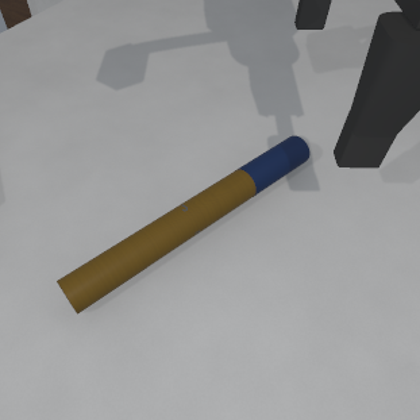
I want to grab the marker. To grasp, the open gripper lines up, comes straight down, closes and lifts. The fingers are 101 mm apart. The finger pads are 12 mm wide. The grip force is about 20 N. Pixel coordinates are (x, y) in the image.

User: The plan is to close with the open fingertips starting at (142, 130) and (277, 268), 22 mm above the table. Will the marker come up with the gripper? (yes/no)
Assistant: no
